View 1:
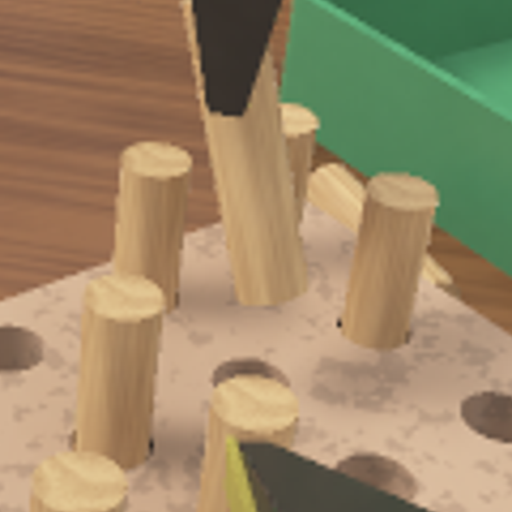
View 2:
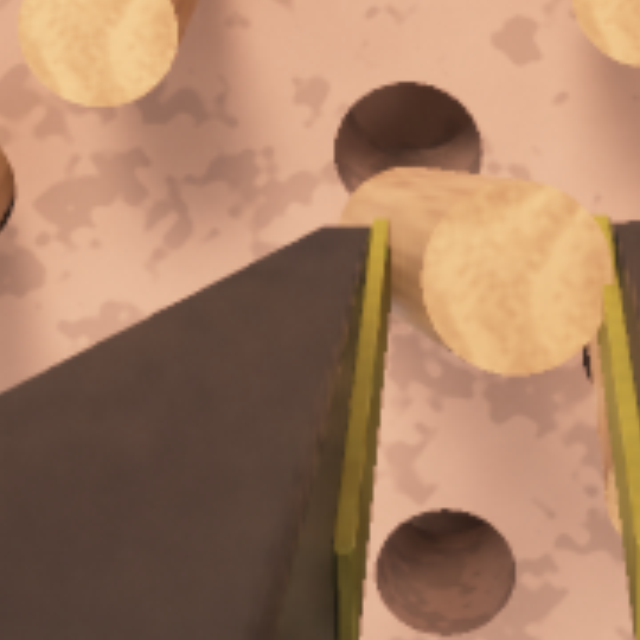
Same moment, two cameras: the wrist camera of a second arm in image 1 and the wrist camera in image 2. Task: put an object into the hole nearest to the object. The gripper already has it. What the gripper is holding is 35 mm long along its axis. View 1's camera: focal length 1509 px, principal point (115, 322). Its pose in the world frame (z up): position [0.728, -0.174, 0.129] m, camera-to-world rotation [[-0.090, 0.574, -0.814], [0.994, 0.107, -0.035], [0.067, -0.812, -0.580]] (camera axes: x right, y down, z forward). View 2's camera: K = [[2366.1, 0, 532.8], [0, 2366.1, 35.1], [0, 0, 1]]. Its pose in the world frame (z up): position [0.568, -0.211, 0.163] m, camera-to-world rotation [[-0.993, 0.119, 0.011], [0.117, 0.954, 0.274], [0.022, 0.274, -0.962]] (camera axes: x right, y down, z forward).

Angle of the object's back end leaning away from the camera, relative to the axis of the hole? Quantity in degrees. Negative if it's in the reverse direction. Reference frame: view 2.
-19

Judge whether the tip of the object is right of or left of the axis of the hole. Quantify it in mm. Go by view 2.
right, 0.5 mm

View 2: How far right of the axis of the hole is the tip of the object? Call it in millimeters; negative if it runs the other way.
+0.5

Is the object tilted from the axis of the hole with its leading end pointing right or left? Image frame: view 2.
left

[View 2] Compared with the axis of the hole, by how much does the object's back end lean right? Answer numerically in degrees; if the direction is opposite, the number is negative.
+8
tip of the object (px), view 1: (272, 290)
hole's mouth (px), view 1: (250, 382)
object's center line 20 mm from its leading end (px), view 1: (244, 128)
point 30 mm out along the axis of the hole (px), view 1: (282, 168)
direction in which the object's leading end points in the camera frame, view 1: [0.20, 0.91, 0.37]
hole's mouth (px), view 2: (408, 152)
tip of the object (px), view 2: (409, 240)
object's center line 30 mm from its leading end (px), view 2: (497, 270)
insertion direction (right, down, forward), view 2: [-0.02, -0.27, 0.96]
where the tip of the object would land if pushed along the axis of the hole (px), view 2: (415, 166)
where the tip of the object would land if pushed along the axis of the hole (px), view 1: (258, 381)

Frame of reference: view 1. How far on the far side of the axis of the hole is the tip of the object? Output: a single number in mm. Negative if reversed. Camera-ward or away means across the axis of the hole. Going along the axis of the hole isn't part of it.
+0.4
